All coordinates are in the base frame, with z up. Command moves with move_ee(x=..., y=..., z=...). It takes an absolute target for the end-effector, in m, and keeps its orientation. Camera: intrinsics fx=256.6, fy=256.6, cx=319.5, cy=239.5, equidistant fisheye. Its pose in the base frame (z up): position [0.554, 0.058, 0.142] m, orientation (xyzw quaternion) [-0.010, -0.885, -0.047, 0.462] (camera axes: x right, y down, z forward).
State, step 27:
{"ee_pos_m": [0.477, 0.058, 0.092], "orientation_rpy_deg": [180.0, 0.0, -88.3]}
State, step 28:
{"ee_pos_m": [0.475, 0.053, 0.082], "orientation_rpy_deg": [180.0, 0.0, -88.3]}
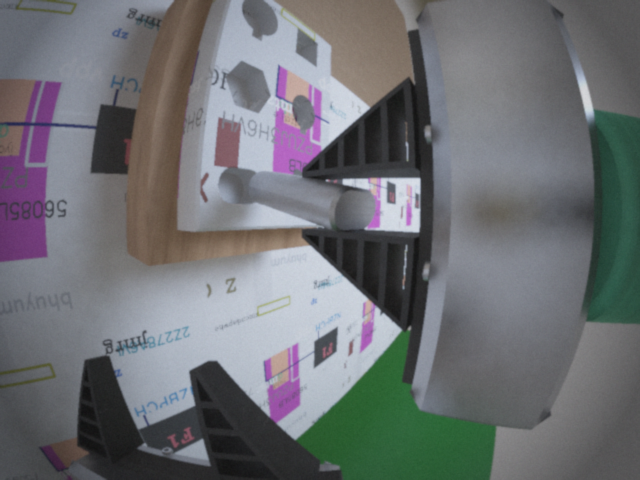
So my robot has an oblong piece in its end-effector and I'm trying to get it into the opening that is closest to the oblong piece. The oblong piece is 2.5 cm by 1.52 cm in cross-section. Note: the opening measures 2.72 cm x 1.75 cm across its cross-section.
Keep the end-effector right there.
move_ee(x=0.475, y=0.053, z=0.082)
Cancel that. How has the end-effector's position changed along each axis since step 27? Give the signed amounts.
[-0.002, -0.005, -0.010]
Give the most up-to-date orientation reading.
[180.0, 0.0, -88.3]
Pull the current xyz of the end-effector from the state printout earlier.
[0.475, 0.053, 0.082]
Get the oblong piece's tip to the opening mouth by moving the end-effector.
move_ee(x=0.482, y=0.052, z=0.069)
